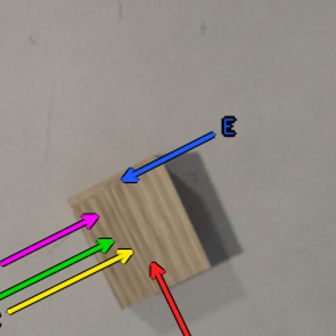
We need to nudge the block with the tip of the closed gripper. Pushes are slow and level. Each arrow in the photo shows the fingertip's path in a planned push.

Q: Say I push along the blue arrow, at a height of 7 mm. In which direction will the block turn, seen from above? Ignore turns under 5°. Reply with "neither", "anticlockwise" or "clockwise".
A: anticlockwise
